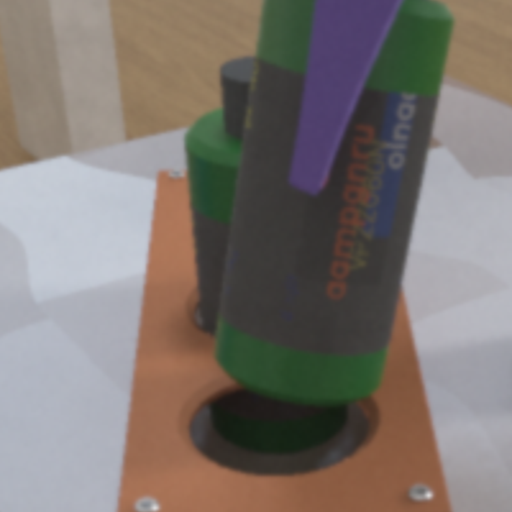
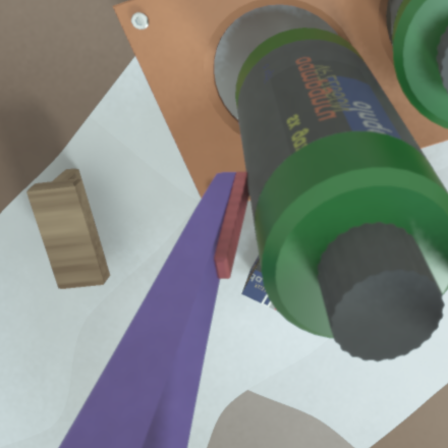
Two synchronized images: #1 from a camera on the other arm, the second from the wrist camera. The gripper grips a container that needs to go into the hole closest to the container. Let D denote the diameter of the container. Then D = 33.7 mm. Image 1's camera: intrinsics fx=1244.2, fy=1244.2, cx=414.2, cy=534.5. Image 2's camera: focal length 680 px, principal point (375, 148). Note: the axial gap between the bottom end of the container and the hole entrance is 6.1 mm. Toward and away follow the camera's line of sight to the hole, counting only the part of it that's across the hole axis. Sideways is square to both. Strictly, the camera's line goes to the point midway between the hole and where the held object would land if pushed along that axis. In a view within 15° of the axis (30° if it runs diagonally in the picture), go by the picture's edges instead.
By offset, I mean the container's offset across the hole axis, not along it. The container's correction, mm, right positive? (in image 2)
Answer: -6 mm
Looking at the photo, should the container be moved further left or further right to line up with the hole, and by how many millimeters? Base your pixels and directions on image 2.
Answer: Further left, 6 mm
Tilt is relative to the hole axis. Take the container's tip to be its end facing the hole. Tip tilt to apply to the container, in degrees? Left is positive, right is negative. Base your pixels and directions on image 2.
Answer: -16.2°
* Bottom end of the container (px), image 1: (297, 376)
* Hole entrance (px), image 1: (279, 417)
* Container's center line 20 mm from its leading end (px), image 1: (313, 279)
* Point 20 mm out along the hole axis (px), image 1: (274, 328)
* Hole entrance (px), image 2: (281, 76)
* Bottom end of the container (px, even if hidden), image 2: (303, 90)
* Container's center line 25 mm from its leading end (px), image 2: (319, 134)
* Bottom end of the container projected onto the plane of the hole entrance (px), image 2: (305, 84)
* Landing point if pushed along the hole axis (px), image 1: (298, 402)
